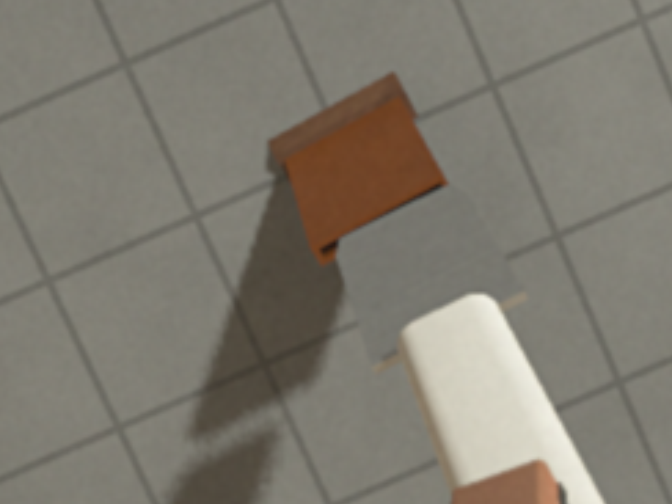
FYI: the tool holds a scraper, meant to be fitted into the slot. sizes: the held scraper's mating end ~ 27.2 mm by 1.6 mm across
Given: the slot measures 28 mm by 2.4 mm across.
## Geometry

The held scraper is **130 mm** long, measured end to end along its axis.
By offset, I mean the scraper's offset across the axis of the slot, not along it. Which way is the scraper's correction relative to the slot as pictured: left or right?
Left
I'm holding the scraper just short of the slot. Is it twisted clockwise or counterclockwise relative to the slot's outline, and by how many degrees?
Clockwise, 3 degrees.
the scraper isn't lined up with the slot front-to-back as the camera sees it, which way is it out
forward, toward the camera
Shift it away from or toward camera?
Away
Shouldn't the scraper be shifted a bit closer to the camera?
No
